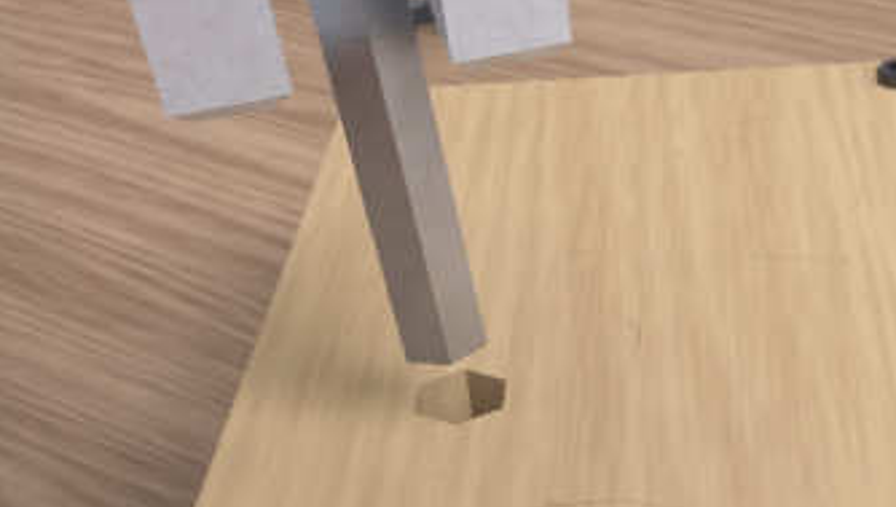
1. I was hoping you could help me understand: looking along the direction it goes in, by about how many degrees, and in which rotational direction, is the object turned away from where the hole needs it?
15° counterclockwise
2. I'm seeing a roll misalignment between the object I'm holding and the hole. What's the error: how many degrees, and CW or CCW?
15° CCW
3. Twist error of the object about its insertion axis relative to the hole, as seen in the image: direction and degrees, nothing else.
counterclockwise 15°
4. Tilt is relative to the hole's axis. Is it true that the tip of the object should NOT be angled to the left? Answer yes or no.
no
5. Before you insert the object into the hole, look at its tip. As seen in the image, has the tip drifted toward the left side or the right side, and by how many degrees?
The right side, 4 degrees
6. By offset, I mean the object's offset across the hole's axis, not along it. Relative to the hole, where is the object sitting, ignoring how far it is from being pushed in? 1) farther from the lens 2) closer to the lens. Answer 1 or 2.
2
